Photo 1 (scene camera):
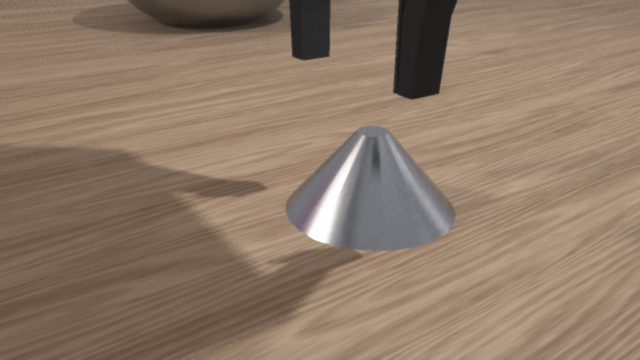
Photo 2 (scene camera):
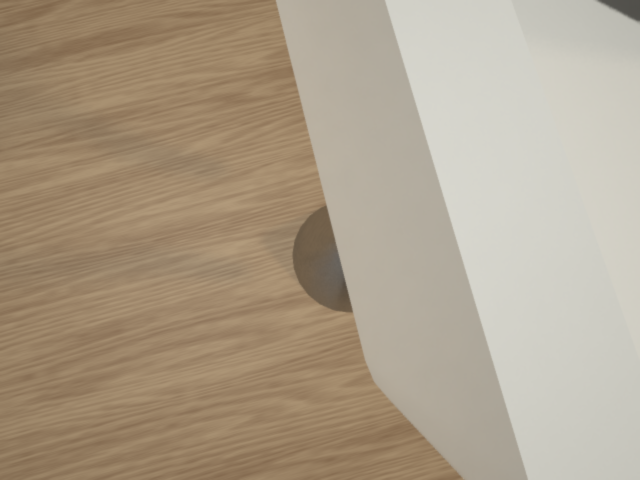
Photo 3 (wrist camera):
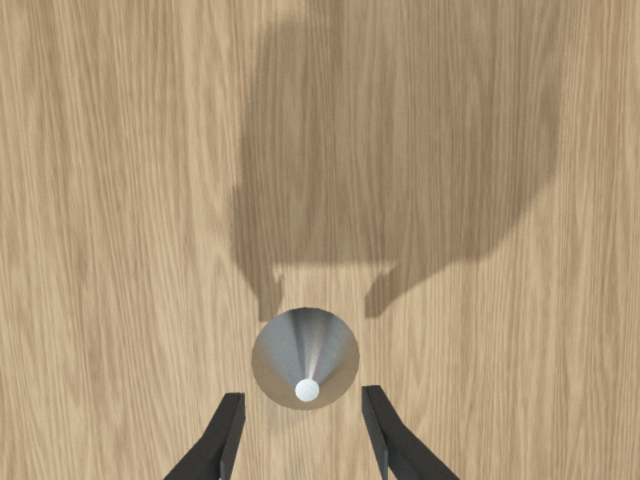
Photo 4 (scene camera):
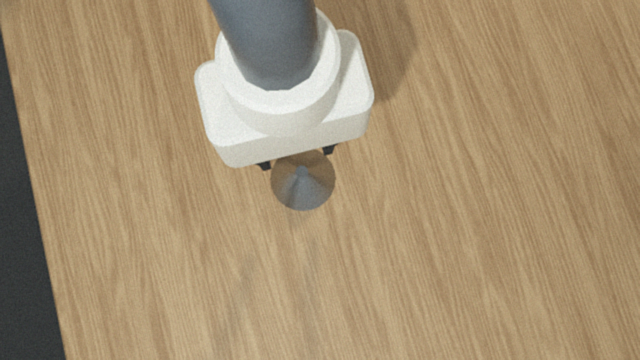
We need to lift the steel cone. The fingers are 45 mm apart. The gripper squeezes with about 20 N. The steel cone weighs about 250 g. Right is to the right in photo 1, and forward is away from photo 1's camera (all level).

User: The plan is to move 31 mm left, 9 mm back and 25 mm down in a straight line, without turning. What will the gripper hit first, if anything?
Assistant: Nothing
